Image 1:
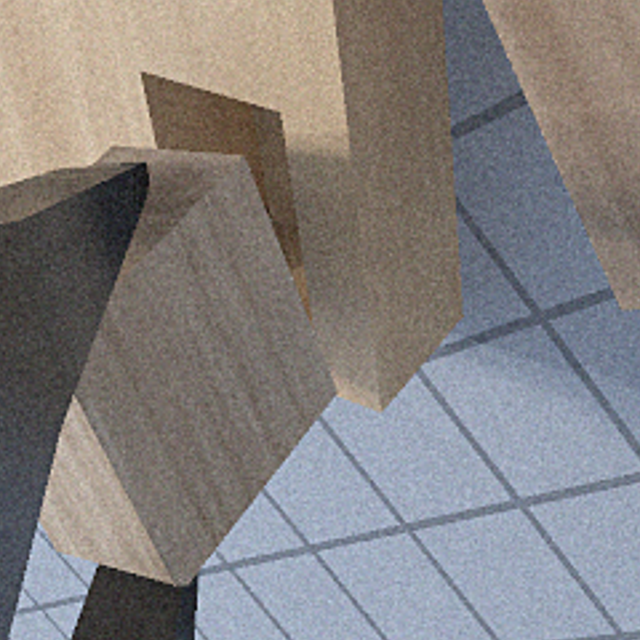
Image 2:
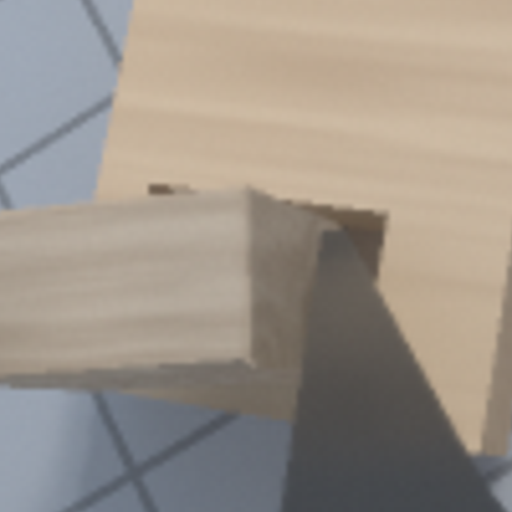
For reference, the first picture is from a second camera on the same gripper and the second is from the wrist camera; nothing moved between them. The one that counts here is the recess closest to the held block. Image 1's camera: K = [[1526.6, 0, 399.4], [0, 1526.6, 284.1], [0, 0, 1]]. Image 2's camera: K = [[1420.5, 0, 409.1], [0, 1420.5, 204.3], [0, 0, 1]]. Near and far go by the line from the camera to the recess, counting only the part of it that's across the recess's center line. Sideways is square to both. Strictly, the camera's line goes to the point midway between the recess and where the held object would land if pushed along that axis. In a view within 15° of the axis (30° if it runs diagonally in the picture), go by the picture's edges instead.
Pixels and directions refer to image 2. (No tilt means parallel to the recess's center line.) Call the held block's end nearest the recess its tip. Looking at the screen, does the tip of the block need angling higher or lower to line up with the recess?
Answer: Lower
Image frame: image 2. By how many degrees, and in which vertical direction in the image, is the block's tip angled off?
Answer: 3° up
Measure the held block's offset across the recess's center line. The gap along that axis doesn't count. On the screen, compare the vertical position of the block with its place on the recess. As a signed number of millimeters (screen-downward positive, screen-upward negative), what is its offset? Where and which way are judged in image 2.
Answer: +5.5 mm
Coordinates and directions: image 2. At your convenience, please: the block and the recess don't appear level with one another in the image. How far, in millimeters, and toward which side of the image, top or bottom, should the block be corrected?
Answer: Toward the top, 5.5 mm
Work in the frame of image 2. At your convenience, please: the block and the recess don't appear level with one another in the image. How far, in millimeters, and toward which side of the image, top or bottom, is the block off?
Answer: Toward the bottom, 5.5 mm
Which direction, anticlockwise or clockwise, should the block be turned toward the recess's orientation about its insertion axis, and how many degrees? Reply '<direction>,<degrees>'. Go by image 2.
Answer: clockwise,12
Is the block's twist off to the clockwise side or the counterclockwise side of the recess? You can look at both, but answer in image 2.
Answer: counterclockwise
